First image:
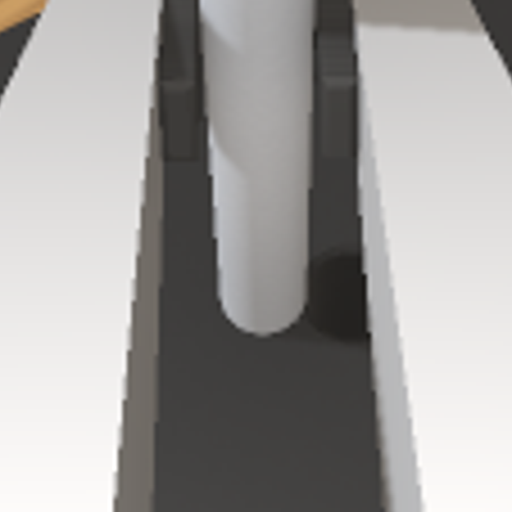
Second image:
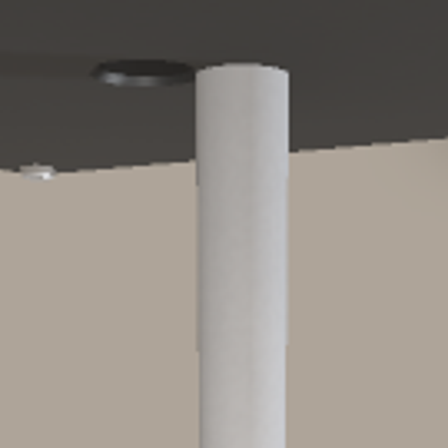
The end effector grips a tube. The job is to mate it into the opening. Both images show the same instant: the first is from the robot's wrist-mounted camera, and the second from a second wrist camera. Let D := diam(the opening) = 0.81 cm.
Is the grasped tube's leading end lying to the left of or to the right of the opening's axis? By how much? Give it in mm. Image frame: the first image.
Left, 7.8 mm

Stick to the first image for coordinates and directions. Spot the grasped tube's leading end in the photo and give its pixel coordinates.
(263, 293)

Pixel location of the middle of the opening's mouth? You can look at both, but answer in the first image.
(351, 293)

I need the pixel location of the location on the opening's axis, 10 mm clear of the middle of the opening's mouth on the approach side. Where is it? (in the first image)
(355, 249)

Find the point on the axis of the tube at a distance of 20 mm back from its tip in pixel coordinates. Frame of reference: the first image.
(261, 200)

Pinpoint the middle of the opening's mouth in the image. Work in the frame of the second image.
(145, 73)

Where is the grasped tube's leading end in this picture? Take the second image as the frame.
(242, 76)

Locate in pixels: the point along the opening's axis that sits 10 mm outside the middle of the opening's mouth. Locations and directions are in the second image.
(148, 206)

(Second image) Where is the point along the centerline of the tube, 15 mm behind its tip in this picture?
(242, 272)

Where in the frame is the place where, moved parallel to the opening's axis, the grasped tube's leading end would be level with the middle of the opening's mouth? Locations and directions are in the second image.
(242, 73)

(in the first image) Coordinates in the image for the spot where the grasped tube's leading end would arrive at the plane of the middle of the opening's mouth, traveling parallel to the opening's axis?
(263, 294)
